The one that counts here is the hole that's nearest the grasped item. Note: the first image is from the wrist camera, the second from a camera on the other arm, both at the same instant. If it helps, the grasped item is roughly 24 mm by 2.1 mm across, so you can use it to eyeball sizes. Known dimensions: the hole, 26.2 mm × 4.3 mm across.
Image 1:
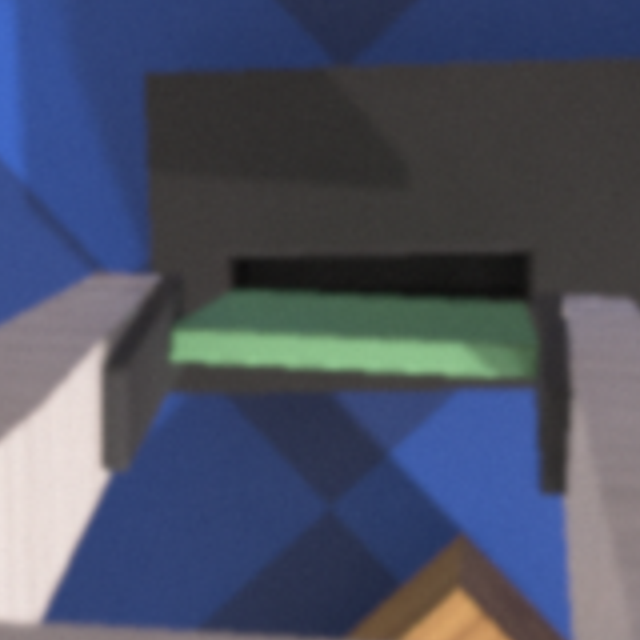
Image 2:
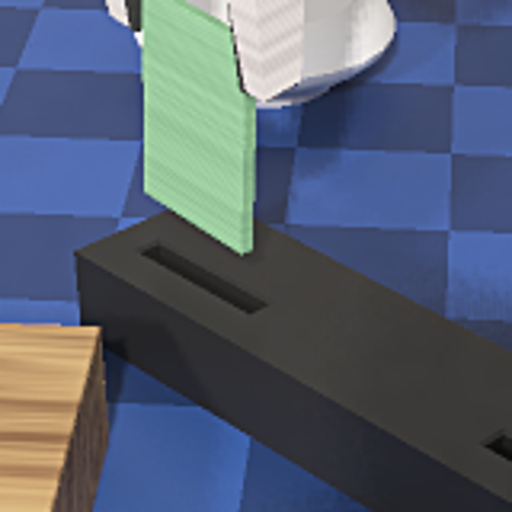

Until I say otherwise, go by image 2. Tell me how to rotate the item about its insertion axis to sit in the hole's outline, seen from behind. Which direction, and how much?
Counterclockwise, 4 degrees
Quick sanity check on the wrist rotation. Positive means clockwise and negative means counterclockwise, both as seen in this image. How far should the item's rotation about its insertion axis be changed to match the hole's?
-4°
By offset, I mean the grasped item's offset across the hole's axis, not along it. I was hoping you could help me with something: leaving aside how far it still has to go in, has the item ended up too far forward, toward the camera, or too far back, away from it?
forward
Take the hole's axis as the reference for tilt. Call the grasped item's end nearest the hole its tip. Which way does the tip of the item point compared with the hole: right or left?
Left
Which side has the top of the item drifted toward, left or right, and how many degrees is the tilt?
Right, 2°
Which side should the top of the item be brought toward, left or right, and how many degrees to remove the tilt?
Left, 2°
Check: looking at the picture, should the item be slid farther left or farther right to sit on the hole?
Farther right
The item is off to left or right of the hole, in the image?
Left
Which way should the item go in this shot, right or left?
It should go right.
